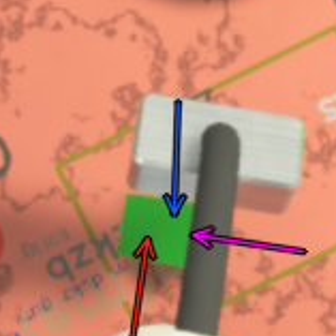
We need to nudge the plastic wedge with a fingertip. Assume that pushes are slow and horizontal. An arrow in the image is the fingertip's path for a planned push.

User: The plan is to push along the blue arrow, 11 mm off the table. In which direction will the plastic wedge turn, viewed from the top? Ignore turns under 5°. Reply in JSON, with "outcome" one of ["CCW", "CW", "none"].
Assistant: {"outcome": "none"}
